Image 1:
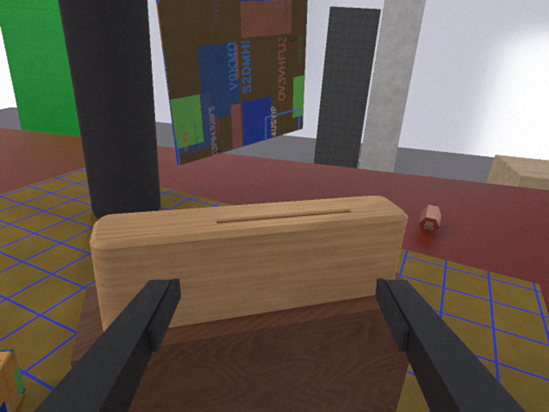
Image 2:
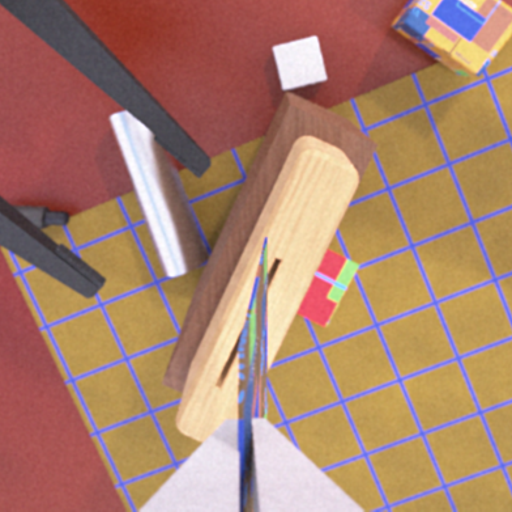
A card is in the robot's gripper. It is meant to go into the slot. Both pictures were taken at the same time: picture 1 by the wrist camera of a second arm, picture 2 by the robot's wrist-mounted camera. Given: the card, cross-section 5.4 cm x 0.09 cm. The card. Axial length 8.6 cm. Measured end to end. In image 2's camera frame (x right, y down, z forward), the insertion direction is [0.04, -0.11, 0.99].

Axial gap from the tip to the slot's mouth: 28.5 mm
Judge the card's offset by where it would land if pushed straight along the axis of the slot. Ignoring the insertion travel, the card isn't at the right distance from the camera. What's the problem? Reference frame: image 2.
It's too close to the camera.
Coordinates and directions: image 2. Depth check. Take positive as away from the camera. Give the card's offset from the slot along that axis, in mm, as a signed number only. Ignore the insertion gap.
-15.9
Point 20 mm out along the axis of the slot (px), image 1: (292, 166)
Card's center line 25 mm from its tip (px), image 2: (261, 354)
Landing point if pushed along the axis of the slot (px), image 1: (245, 218)
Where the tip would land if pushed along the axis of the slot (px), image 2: (267, 285)
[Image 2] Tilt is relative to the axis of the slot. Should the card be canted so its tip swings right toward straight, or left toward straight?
Left
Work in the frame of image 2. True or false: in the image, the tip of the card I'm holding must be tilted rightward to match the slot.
False
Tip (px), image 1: (247, 145)
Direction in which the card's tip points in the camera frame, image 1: [0.00, 0.88, 0.48]
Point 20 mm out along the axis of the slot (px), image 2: (244, 352)
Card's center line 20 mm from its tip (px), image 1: (245, 86)
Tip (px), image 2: (266, 321)
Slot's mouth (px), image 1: (288, 215)
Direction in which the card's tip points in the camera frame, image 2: [0.07, 0.00, 1.00]
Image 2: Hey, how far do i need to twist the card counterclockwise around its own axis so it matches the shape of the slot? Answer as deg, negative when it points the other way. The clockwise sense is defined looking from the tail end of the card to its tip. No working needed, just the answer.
-25
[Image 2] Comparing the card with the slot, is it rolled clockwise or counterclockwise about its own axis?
Counterclockwise
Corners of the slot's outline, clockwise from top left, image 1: (216, 219), (350, 209), (353, 211), (217, 222)
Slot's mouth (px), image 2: (247, 324)
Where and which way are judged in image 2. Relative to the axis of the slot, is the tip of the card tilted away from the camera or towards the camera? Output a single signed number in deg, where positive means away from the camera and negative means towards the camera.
6
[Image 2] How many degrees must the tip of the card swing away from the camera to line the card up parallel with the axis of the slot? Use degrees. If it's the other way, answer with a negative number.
-6
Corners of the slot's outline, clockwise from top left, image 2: (275, 258), (281, 261), (220, 389), (214, 386)
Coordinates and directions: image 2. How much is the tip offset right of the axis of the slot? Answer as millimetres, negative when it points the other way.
6.3
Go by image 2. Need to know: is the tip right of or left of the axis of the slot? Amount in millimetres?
6.3 mm right
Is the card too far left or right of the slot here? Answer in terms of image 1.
left
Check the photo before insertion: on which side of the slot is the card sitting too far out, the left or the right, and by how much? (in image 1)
The left, 16.4 mm
